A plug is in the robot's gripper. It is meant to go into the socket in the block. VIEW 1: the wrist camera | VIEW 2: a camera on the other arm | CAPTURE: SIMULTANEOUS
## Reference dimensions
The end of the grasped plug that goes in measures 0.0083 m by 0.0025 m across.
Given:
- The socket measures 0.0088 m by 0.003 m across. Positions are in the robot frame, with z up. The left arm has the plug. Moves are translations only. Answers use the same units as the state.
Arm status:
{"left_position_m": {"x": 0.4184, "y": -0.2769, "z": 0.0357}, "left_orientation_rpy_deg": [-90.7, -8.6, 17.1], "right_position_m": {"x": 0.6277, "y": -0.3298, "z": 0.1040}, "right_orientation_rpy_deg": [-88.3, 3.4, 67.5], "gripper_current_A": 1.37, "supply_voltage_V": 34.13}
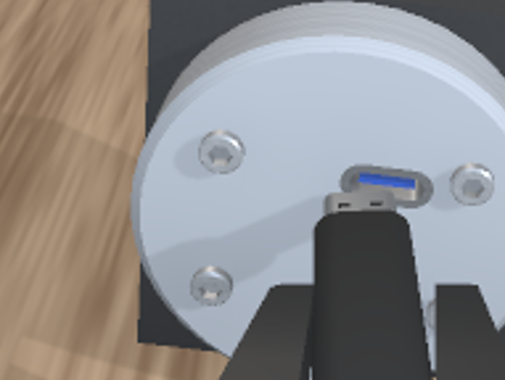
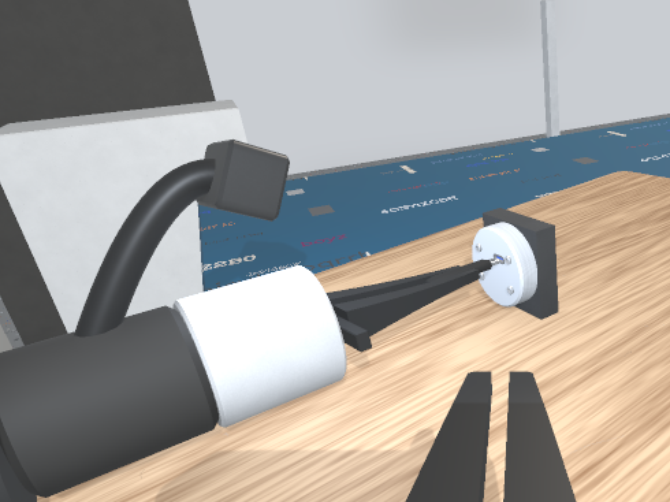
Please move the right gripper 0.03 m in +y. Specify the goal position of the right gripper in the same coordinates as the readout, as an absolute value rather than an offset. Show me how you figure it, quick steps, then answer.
Now at {"x": 0.6277, "y": -0.3298, "z": 0.1040}
Move by {"x": 0.0000, "y": 0.0300, "z": 0.0000}
x: 0.6277 + 0.0000 = 0.6277
y: -0.3298 + 0.0300 = -0.2998
z: 0.1040 + 0.0000 = 0.1040
So: {"x": 0.6277, "y": -0.2998, "z": 0.1040}
